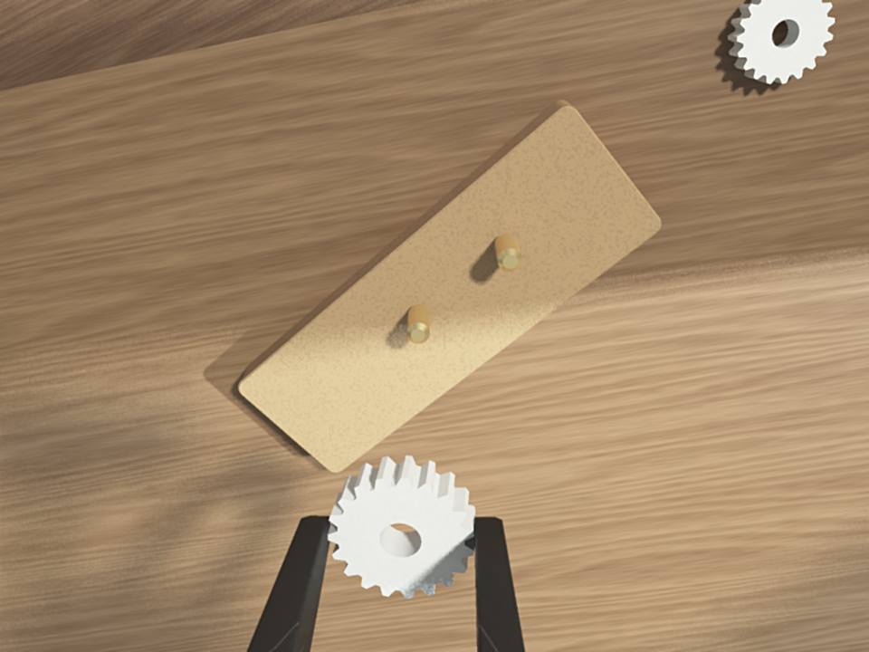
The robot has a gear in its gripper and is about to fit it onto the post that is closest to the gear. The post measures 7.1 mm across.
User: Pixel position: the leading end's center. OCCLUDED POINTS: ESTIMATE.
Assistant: (405, 515)
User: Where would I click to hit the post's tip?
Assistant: (417, 335)
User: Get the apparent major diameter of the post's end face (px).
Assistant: 14
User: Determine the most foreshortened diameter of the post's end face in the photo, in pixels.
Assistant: 13
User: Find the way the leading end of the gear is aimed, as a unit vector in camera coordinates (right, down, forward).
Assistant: [0.08, -0.38, 0.92]
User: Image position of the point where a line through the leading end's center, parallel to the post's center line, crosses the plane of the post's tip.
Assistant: (417, 324)
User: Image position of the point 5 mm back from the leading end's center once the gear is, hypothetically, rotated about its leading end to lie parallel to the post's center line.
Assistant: (404, 534)
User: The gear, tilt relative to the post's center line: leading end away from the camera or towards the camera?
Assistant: away
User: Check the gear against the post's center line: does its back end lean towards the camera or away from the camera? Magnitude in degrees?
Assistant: 2° towards
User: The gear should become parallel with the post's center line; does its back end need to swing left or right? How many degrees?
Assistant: 5° right
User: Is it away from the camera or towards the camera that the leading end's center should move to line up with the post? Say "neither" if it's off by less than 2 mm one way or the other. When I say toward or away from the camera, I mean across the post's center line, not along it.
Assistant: away
